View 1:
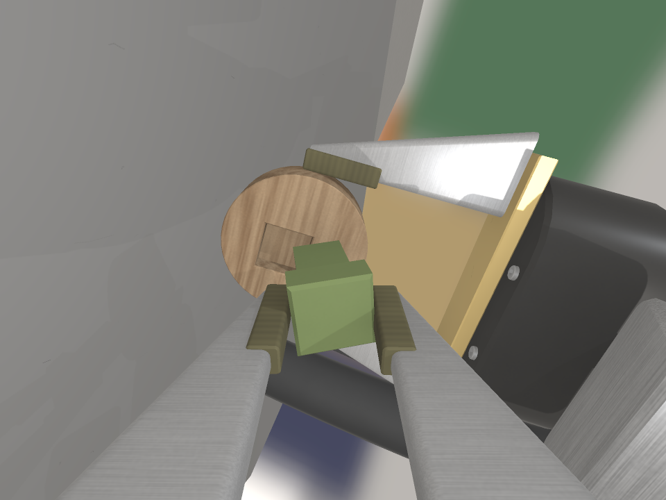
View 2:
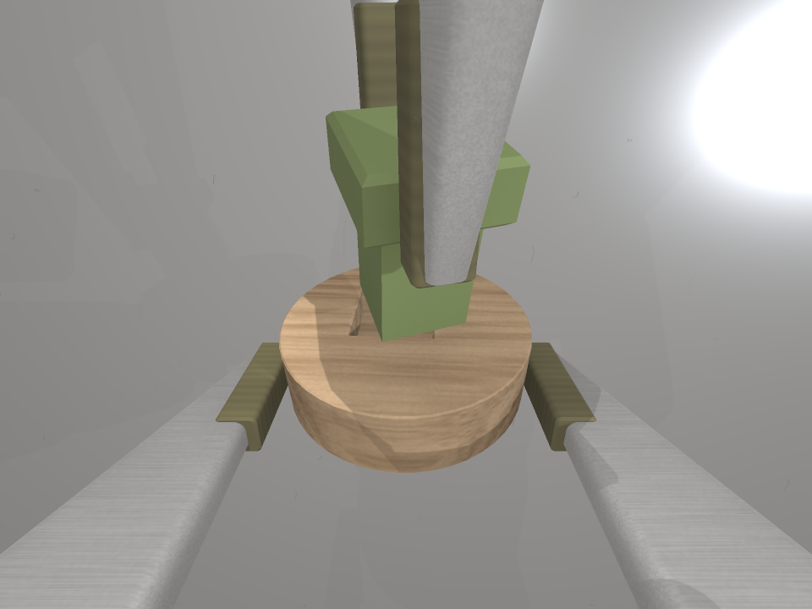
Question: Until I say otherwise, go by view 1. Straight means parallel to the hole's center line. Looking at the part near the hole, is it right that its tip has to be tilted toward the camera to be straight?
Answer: Yes

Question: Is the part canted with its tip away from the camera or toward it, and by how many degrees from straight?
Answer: Tip away from the camera, 3°

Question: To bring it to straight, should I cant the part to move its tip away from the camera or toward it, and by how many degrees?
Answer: Tip toward the camera, 3°

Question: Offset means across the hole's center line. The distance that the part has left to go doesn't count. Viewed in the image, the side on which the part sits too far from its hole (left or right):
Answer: Right

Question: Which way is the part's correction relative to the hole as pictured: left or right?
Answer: Left

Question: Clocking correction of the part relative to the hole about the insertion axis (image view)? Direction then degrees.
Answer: CW 23 deg

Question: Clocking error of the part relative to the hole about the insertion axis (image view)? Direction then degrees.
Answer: CCW 23 deg

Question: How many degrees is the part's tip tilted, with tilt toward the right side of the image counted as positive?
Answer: -9°

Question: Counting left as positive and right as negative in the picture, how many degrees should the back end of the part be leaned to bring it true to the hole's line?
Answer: 9°

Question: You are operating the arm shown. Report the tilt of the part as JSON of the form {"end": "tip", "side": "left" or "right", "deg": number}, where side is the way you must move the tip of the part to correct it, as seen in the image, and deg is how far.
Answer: {"end": "tip", "side": "right", "deg": 9}

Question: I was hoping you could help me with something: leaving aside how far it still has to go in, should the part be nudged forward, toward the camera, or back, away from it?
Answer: back

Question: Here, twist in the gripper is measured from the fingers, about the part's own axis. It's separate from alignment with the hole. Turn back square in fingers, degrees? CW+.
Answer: +6°
